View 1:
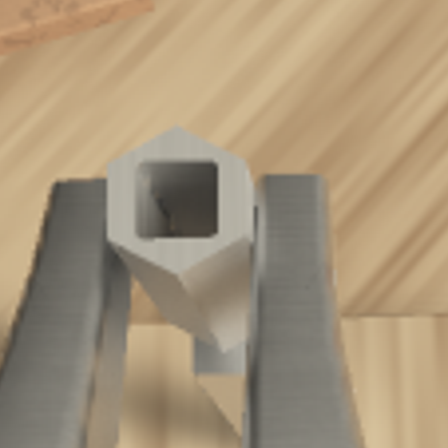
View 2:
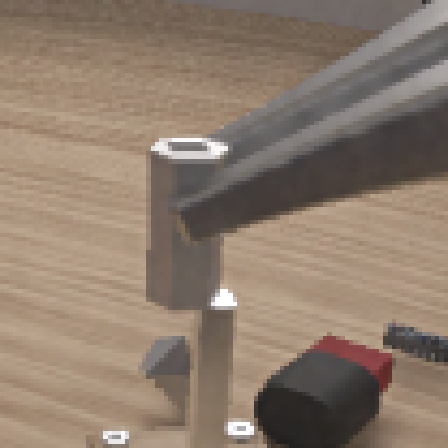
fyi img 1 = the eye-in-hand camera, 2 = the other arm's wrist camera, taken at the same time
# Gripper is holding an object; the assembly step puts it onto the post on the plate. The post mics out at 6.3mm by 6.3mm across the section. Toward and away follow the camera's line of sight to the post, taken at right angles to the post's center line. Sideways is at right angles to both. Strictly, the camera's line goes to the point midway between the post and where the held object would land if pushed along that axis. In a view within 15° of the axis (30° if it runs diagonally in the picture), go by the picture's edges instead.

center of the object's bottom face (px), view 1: (224, 290)
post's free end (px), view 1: (224, 344)
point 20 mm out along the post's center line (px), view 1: (191, 288)
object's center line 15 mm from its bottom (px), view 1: (200, 245)
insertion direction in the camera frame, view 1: [-0.08, 0.21, 0.97]
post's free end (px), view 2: (214, 298)
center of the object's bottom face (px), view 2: (183, 298)
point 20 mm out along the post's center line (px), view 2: (219, 191)
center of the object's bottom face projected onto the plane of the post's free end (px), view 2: (183, 299)
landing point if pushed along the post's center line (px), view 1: (224, 291)

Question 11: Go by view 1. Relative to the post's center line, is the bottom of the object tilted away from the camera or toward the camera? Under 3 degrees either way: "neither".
neither

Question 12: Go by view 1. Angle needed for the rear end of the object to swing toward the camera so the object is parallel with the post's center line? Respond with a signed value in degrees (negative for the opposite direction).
0

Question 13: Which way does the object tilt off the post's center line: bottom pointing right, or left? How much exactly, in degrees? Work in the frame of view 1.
0 degrees

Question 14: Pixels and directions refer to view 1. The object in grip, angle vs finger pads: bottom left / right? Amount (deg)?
0 degrees

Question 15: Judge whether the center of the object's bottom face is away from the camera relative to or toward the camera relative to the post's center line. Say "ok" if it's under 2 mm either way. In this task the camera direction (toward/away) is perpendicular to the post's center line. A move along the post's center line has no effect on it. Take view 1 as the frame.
away

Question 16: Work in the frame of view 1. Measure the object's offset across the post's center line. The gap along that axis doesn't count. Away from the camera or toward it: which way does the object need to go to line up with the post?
toward
